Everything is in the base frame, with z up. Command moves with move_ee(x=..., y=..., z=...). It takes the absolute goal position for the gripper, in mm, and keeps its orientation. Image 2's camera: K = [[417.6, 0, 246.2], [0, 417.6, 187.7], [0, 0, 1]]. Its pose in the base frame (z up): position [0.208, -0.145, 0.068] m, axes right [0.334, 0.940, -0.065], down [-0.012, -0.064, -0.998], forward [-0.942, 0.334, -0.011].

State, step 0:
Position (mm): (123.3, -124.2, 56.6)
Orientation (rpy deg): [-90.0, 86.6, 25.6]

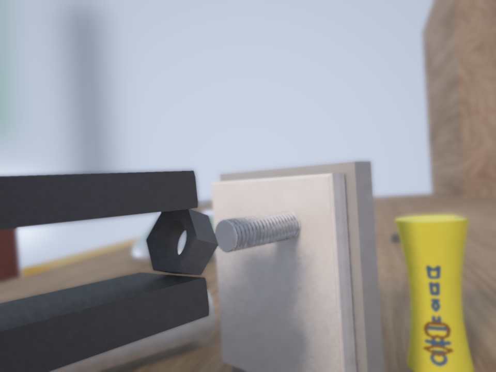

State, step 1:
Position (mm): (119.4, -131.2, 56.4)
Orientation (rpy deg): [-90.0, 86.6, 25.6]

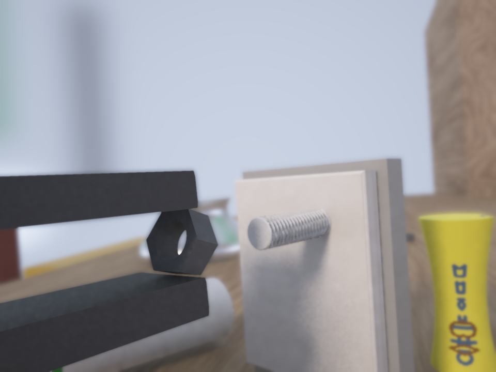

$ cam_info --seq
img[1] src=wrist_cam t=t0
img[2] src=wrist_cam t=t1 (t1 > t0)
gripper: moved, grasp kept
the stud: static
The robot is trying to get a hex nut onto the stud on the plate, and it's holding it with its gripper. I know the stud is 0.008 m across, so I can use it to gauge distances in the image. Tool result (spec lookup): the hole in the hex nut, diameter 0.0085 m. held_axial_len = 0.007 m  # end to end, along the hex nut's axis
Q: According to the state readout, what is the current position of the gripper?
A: (119.4, -131.2, 56.4)
